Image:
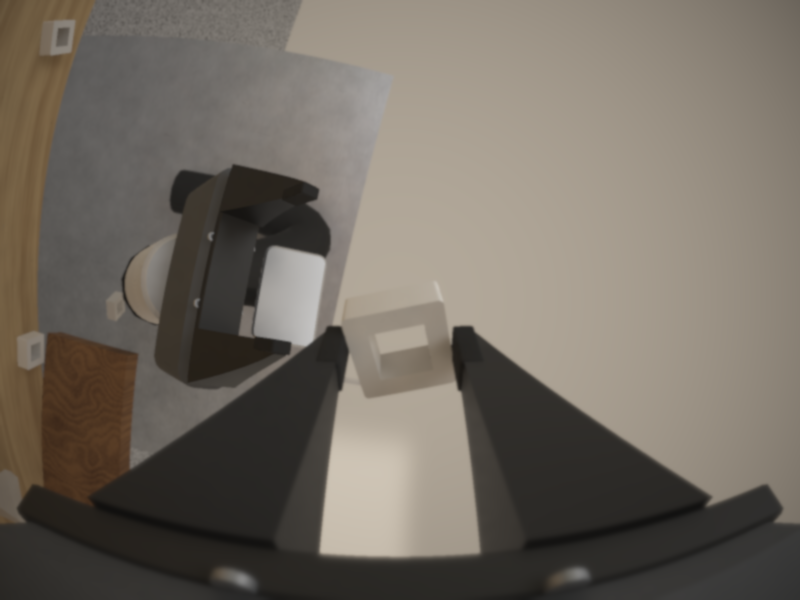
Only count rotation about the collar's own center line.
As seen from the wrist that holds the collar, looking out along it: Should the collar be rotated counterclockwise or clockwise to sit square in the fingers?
clockwise

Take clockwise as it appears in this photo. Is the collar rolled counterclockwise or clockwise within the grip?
counterclockwise

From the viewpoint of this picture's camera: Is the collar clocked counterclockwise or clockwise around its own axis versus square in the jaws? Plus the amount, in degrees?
counterclockwise, 11.5°
